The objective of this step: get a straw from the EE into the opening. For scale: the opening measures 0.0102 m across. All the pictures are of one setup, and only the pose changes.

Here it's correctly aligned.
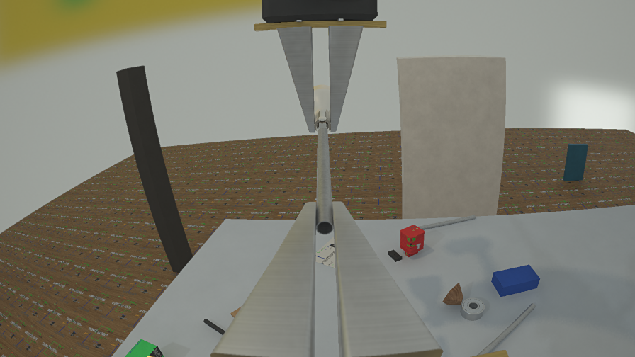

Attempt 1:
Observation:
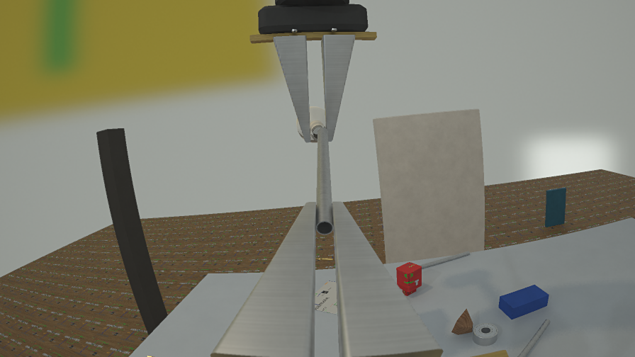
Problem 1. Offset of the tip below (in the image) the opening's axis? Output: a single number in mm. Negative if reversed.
-1.7
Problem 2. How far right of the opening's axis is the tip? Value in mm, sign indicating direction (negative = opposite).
2.2
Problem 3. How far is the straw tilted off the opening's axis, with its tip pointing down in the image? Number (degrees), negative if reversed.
-13
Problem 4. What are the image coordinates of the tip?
(322, 132)
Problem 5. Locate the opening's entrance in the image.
(319, 133)
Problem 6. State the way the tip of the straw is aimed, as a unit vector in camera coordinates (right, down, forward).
[0.01, -0.48, 0.88]

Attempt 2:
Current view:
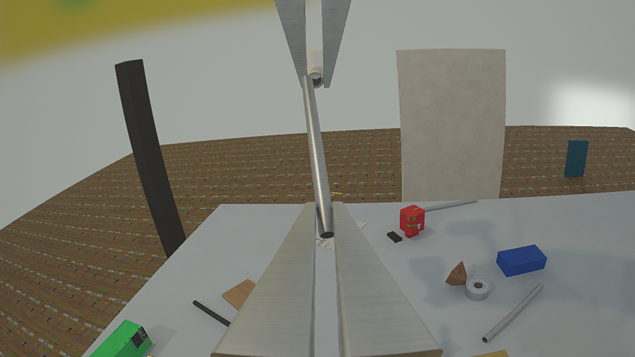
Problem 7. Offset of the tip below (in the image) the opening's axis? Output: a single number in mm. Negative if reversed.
-5.7
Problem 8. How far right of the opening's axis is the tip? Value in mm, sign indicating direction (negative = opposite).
-5.7
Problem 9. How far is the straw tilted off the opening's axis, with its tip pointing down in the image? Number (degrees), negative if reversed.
-24
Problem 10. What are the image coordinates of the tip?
(306, 79)
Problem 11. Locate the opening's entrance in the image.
(315, 80)
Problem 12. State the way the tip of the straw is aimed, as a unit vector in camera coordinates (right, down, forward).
[-0.10, -0.79, 0.60]

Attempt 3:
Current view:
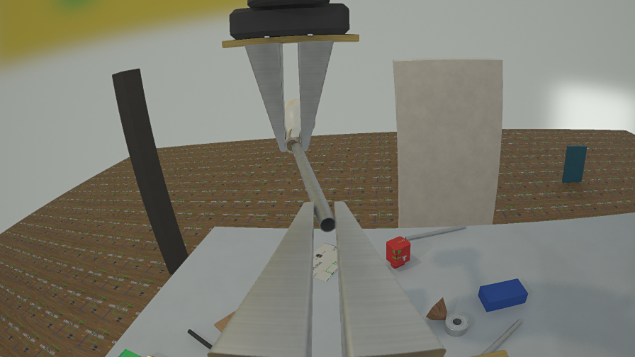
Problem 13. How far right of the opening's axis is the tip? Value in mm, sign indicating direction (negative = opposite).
3.6
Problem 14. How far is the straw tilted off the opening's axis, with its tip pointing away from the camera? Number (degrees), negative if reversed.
9
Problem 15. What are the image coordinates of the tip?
(296, 147)
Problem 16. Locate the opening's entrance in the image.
(292, 145)
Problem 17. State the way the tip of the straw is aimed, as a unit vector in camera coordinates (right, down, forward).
[-0.18, -0.36, 0.91]

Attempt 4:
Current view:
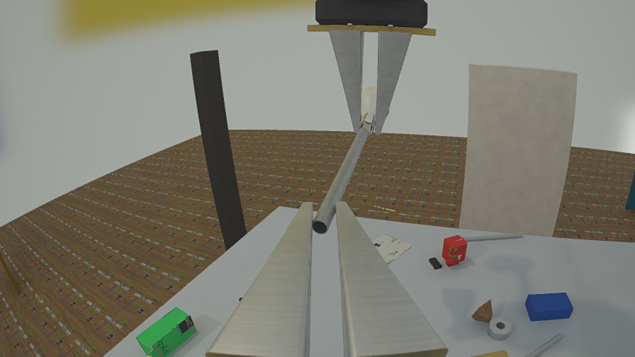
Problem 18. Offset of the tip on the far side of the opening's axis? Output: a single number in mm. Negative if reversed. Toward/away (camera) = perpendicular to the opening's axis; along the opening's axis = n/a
-5.2
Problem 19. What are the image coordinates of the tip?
(363, 132)
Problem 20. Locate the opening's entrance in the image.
(366, 128)
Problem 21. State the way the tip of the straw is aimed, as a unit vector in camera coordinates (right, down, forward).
[0.29, -0.47, 0.84]

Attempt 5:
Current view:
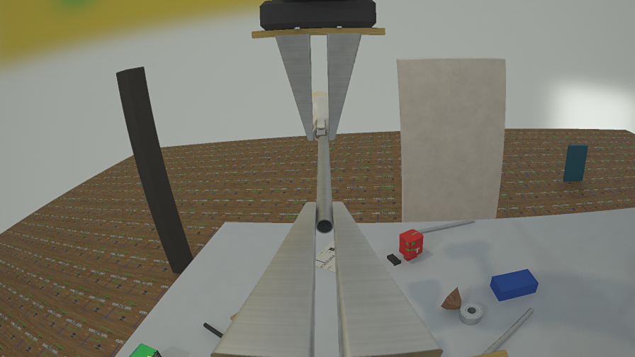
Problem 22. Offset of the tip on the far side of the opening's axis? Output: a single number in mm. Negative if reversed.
0.9
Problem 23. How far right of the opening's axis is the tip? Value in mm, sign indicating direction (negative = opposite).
2.0
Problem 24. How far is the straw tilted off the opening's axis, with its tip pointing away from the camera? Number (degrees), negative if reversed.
4
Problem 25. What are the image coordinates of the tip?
(323, 140)
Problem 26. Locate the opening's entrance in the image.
(320, 134)
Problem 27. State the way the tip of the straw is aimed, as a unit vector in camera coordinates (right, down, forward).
[0.01, -0.42, 0.91]

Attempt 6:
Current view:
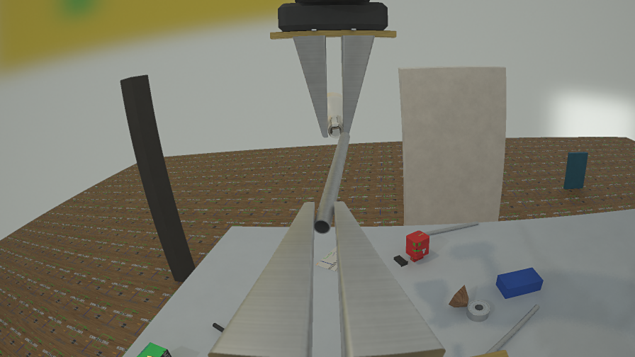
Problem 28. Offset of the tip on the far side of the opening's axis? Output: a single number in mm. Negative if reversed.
-2.5
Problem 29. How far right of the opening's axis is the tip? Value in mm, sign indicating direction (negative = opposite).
6.7
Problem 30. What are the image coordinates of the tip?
(344, 136)
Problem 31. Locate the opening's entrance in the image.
(335, 131)
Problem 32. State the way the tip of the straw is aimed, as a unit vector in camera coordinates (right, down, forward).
[0.16, -0.44, 0.88]

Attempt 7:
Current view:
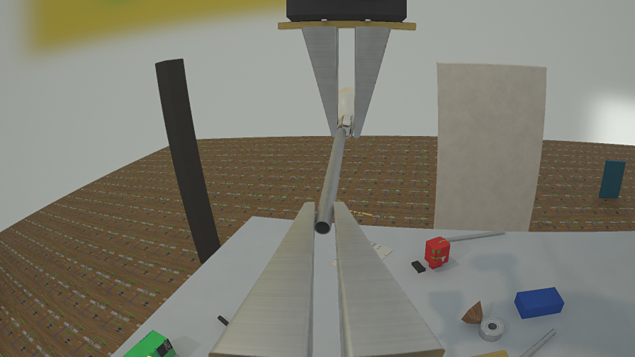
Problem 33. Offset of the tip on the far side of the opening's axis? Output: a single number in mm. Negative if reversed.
0.8
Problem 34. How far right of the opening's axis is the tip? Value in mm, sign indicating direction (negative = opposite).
-3.0
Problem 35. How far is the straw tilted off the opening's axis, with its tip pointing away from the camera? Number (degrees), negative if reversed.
0
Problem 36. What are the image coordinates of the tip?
(341, 132)
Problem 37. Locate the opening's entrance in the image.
(345, 131)
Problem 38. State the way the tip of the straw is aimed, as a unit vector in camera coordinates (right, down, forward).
[0.13, -0.47, 0.87]
